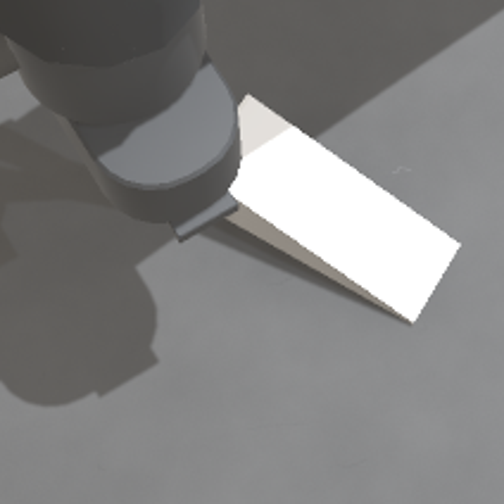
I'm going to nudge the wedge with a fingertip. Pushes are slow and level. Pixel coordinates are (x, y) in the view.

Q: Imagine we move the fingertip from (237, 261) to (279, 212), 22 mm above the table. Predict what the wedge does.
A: It slides along with almost no turn.
